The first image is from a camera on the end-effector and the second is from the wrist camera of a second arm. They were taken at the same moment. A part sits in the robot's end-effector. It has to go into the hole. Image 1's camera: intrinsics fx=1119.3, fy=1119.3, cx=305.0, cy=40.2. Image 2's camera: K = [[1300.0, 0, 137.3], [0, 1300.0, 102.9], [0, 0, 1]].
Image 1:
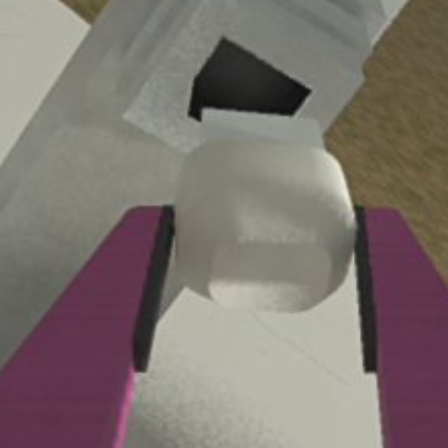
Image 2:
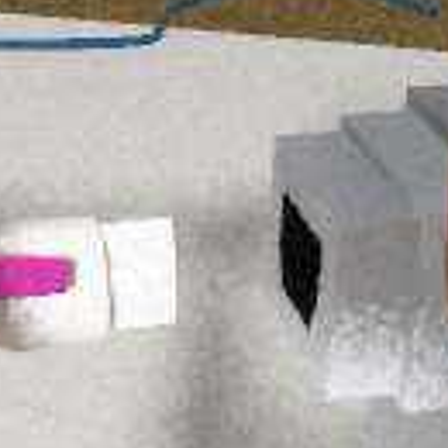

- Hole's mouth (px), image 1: x=243, y=99
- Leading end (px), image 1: x=253, y=155
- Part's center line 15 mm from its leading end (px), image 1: x=261, y=211
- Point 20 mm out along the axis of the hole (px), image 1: x=244, y=156
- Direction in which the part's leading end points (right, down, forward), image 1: [-0.12, -0.43, 0.90]
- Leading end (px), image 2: x=160, y=266
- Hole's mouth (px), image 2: x=298, y=262
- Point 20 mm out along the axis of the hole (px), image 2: x=169, y=272
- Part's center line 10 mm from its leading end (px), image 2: x=94, y=273
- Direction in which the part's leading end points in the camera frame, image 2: [0.96, -0.08, 0.26]
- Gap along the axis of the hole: 22 mm
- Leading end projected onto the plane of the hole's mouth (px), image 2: x=300, y=254
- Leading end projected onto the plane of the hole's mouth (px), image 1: x=251, y=93
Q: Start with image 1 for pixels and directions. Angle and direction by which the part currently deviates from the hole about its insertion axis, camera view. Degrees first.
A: 25° counterclockwise
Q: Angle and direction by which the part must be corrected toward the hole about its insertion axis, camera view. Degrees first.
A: 25° clockwise
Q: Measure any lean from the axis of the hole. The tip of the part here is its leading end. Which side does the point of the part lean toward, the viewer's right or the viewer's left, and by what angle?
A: The viewer's left, 3°
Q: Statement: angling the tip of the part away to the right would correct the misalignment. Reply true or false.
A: true
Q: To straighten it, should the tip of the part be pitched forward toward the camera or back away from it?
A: The tip should be pitched back away from the camera.
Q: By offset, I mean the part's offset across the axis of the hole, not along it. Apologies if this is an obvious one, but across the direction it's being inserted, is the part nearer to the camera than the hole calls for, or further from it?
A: nearer
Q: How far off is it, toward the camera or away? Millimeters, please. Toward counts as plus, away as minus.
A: +1 mm
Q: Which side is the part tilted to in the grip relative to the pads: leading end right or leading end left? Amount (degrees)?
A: 7° left
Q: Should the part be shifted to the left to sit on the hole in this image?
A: Yes
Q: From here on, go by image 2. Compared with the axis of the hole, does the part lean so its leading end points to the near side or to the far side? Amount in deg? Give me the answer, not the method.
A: 4° to the far side
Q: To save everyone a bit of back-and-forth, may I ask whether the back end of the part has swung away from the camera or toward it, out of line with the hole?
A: Toward
